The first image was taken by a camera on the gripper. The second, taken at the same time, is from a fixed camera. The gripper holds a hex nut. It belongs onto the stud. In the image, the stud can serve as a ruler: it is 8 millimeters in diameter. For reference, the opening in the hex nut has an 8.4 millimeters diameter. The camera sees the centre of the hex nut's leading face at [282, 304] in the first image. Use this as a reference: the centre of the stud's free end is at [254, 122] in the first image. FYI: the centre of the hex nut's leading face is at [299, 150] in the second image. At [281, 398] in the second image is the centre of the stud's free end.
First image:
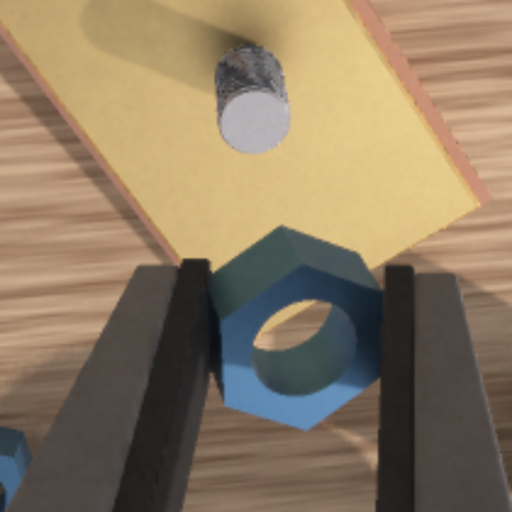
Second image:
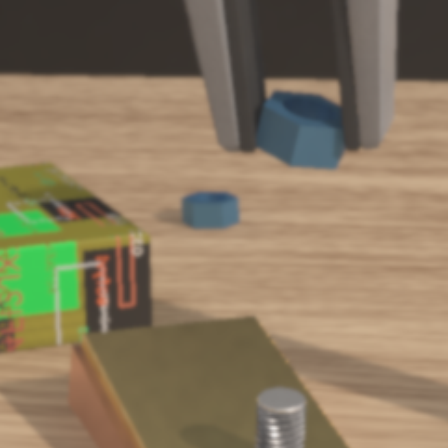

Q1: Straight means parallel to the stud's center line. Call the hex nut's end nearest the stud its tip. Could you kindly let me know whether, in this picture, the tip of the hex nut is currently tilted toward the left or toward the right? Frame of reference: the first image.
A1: The tip is tilted toward the left.
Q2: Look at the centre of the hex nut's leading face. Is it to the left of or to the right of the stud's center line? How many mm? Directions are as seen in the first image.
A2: 0.5 mm right
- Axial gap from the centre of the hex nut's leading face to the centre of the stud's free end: 41.2 mm
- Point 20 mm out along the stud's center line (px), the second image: [287, 285]
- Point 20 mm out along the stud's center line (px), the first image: [265, 211]
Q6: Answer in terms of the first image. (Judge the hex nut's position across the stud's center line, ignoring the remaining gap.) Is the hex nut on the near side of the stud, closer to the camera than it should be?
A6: Yes
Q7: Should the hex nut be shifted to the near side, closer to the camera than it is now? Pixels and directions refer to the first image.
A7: No
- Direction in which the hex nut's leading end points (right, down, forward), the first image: [-0.31, -0.31, 0.90]
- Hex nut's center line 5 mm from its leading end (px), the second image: [307, 120]
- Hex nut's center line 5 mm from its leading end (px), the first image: [298, 336]
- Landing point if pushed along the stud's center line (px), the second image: [287, 390]
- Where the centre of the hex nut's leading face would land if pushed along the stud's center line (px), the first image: [256, 98]
